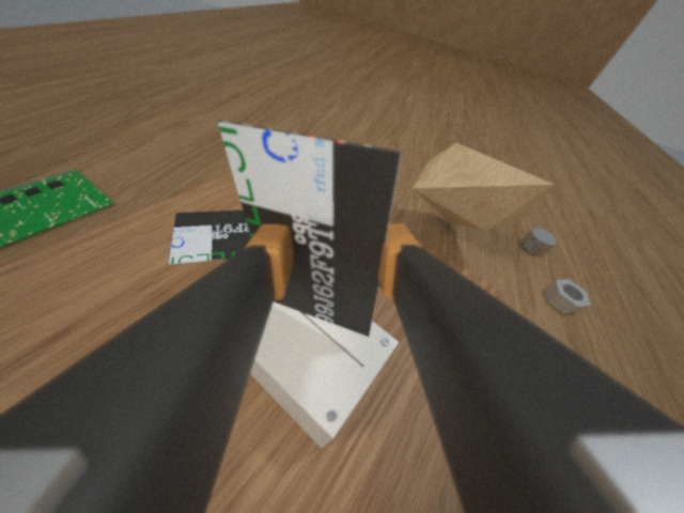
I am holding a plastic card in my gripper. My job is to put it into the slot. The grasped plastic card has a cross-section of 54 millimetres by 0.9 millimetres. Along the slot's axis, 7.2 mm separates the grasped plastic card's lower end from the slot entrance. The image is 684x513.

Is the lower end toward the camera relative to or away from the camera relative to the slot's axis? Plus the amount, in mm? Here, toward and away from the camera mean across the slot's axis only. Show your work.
Lower end at [316, 317], slot at [321, 329]
Gap along the axis ≈ 7.2 mm
Pushed straight in, it lands at [315, 324]
Its miss has a component of 3.8 px away from the camera
Scale that way ≈ 1.84 px/mm
Offset = 3.8 / 1.84 = 2.1 mm
Final answer: away, 2.1 mm
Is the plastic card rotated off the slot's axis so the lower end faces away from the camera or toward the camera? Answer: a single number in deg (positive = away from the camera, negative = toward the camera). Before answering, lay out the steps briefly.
Lower end at [316, 317]
50 mm back along its center line: [309, 239]
If it were straight, that would be at [332, 249]
The difference has a component of 6.6 px away from the camera
At about 2.06 px/mm, that's 6.6 / 2.06 = 3.2 mm
Its tail end leans asin(3.2 / 50) = 4° that way, so its lower end points toward the camera
Final answer: -4
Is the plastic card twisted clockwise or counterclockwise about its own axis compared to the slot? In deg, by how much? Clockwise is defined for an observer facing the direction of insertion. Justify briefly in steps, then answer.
Across its lower end, its midline runs from [271, 301] to [366, 335]
Matched to the slot, that would run from [280, 291] to [359, 348]
So it's rolled about 16° counterclockwise
Final answer: counterclockwise, 16°
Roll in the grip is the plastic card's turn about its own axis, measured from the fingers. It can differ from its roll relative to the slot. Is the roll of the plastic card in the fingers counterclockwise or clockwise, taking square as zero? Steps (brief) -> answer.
Across its lower end, its midline runs from [271, 301] to [366, 335]
Square in the fingers, that would run from [263, 318] to [368, 316]
So it's rolled about 23° clockwise
Final answer: clockwise
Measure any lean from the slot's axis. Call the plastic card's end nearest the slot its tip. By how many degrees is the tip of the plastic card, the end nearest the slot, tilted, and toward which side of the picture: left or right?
10° to the right
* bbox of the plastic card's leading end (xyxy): [271, 300, 366, 336]
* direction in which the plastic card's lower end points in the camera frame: [-0.02, 0.72, 0.69]
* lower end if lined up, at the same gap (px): [323, 323]
